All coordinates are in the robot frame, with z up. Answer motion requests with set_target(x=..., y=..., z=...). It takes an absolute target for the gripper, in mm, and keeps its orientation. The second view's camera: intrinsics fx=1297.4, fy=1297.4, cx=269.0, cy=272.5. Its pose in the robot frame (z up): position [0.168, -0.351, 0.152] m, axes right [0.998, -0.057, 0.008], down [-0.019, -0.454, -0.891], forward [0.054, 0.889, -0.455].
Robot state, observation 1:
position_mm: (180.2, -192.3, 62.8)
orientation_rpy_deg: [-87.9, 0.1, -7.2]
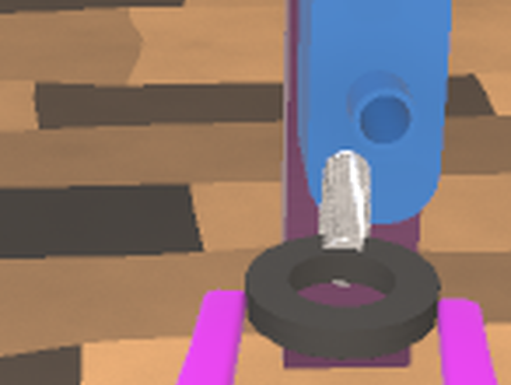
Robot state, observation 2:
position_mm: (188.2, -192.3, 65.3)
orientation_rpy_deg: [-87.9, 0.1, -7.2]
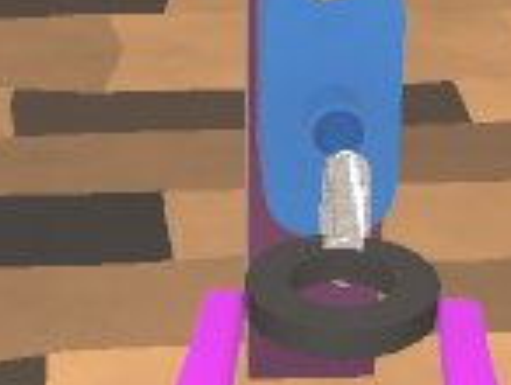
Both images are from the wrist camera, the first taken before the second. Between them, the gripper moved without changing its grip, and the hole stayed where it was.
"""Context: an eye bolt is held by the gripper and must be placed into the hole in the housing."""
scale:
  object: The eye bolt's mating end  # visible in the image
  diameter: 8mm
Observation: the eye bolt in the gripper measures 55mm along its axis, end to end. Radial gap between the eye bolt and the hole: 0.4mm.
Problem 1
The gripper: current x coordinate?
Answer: 188.2

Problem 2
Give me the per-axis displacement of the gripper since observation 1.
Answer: (8.0, 0.0, 2.5)

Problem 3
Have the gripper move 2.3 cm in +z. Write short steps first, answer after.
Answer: Now at (188.2, -192.3, 65.3)
Move by (0.0, 0.0, 23.0)
x: 188.2 + 0.0 = 188.2
y: -192.3 + 0.0 = -192.3
z: 65.3 + 23.0 = 88.3
Answer: set_target(x=188.2, y=-192.3, z=88.3)
